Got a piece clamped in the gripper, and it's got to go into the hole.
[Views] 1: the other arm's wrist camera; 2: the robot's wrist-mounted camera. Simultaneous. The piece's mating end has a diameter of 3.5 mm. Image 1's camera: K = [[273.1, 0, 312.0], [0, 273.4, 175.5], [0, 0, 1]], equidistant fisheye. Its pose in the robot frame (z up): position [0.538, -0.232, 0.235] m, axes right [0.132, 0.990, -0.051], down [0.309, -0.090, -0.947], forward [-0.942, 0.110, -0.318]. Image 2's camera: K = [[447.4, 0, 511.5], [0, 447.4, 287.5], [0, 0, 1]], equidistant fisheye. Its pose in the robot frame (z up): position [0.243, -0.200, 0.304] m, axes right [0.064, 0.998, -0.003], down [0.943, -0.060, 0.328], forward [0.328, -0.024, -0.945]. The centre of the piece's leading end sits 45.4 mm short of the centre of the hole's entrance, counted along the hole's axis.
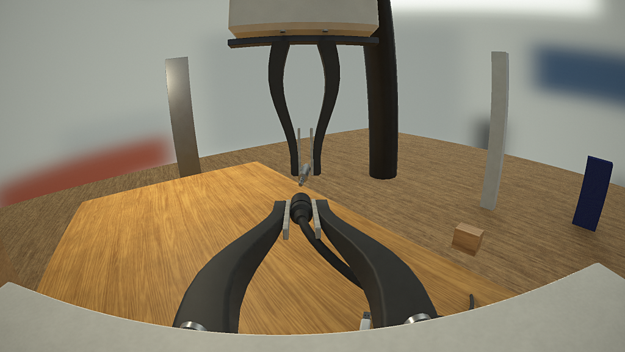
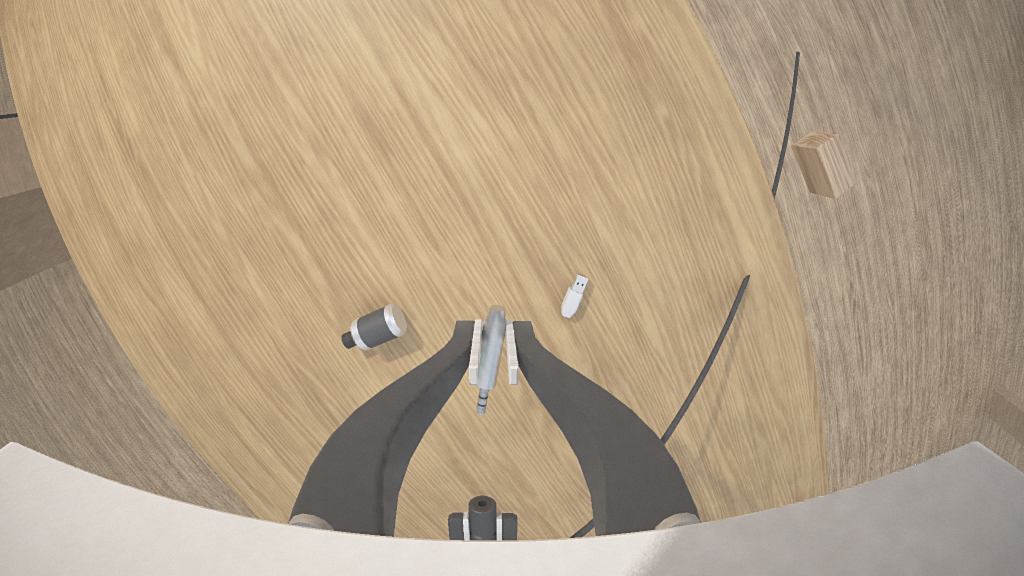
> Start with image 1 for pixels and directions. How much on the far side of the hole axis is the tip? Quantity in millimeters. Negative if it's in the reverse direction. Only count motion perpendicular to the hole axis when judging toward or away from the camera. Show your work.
Image 1: tip at (300, 184), hole at (300, 201)
Image 2: tip at (480, 412), hole at (482, 503)
Let g be the gap along the axis, d the offset away from image 1's camera, and s the offset to the right in image 1
s ≈ 0.1 mm
In image 1 it looks 13.0 mm out along the axis: 0.31 g - 0.95 d = 13.0
In image 2 it looks 35.0 mm out along the axis: 0.75 g + 0.66 d - 0.02 s = 35.0
Solving: g = 45.6 mm, d = 1.2 mm
Answer: +1.2

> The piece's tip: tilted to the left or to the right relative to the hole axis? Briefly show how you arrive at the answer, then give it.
Tip at (300, 184)
30 mm back along its center line: (305, 171)
If it were straight, that would be at (300, 176)
The difference has a component of 4.9 px to the right
At about 1.15 px/mm, that's 4.9 / 1.15 = 4.3 mm
Its back end leans asin(4.3 / 30) = 8° that way, so its tip points to the left
Answer: Left

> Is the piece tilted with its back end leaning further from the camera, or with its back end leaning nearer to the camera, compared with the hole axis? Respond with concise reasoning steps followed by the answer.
Tip at (300, 184)
30 mm back along its center line: (305, 171)
If it were straight, that would be at (300, 176)
The difference has a component of 4.8 px nearer to the camera
At about 1.12 px/mm, that's 4.8 / 1.12 = 4.3 mm
Its back end leans asin(4.3 / 30) = 8° that way, so its tip points further from the camera
Answer: Nearer
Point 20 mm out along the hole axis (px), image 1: (300, 192)
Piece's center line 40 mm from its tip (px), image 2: (495, 320)
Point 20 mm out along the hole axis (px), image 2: (481, 467)
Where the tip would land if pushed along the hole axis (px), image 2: (482, 501)
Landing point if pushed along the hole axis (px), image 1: (301, 203)

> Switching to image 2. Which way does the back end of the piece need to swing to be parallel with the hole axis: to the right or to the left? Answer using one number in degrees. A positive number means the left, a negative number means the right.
+8

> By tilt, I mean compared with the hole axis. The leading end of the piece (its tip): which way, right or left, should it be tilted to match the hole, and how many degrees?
Right, 8°
